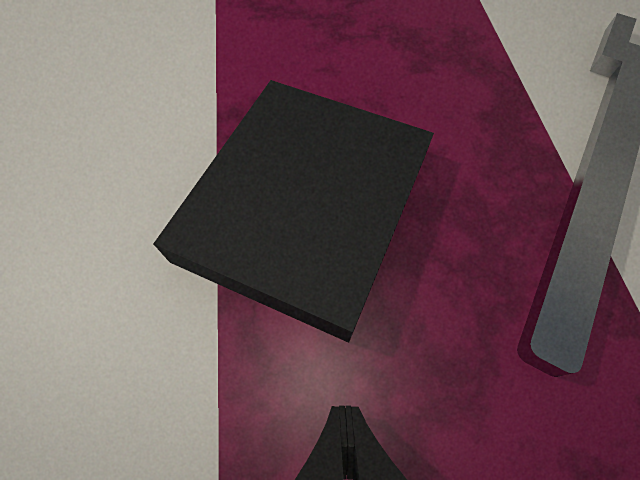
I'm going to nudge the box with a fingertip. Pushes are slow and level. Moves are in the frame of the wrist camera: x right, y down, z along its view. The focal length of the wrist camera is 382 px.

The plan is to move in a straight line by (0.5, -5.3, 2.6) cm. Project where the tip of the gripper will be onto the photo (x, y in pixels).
(350, 287)

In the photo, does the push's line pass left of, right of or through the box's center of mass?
Right of it

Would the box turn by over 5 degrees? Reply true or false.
true

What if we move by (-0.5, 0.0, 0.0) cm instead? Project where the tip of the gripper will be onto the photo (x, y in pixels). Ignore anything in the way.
(331, 420)

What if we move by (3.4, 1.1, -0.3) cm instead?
(426, 449)
